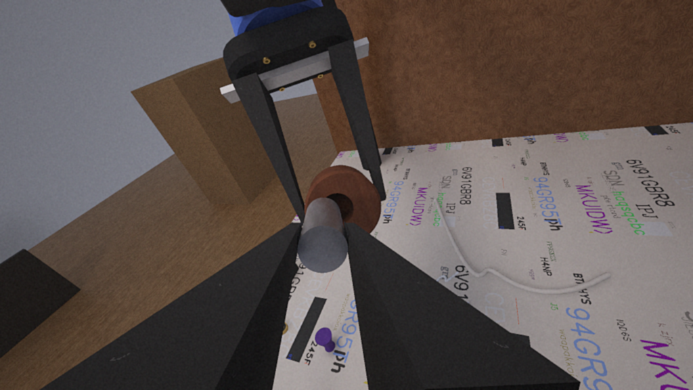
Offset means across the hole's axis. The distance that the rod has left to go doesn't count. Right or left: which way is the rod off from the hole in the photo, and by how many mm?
Left, 9.0 mm
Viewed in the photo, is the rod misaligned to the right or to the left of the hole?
Left
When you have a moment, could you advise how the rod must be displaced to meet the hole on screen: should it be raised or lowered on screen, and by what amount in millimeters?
Raised, 1.4 mm
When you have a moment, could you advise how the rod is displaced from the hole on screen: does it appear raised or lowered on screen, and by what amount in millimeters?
Lowered, 1.4 mm
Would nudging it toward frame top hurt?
No
